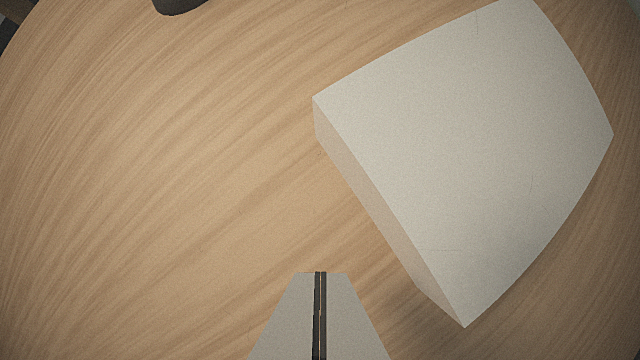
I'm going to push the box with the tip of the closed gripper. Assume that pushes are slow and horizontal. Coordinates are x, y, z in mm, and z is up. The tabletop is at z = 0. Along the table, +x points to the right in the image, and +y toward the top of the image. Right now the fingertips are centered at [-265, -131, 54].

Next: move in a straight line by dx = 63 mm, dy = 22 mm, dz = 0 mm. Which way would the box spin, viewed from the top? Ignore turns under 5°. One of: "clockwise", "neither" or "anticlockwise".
anticlockwise

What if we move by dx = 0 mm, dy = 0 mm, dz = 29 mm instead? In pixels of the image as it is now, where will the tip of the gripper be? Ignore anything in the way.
[320, 312]

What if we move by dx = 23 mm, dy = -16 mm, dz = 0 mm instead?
[380, 316]

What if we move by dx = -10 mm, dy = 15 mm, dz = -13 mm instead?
[295, 235]

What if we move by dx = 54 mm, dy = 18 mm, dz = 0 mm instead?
[460, 225]

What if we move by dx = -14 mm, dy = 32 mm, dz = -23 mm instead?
[288, 194]

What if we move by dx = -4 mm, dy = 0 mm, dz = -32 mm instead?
[312, 259]
